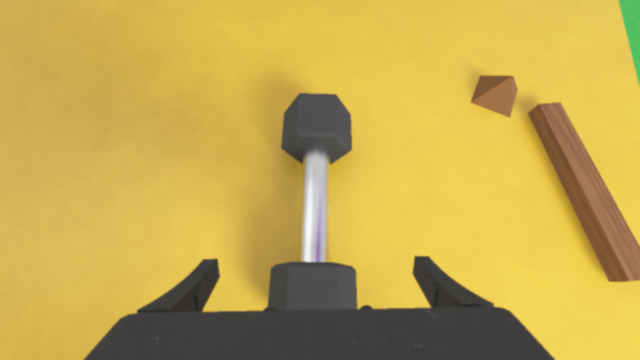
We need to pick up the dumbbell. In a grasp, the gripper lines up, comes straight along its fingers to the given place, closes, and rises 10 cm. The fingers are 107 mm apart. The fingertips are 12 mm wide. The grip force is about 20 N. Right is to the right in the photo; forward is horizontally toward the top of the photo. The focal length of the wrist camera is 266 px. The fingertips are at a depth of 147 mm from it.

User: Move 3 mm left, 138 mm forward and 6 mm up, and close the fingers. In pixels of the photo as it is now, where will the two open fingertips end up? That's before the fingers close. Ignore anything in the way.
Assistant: (240, 67) and (387, 67)

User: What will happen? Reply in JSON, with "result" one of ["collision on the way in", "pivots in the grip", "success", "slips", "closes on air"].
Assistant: {"result": "closes on air"}

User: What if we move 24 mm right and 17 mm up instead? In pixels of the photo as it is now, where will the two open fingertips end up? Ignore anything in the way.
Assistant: (257, 264) and (474, 261)

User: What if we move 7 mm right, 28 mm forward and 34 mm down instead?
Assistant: (250, 230) and (401, 228)

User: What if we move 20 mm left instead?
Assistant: (182, 267) and (377, 264)
